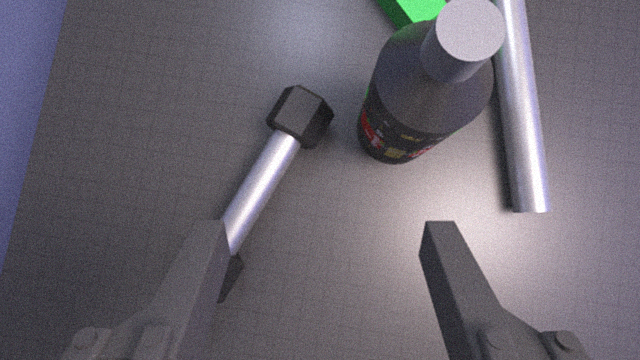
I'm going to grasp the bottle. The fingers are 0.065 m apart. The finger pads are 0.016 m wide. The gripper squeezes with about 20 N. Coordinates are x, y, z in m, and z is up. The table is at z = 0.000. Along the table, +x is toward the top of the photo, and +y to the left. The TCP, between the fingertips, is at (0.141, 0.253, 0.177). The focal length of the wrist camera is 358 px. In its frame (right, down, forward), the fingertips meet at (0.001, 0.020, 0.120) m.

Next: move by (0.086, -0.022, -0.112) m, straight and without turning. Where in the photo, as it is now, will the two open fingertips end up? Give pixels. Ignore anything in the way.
(308, 99) and (405, 99)

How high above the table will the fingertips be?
0.065 m

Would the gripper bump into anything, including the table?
Yes
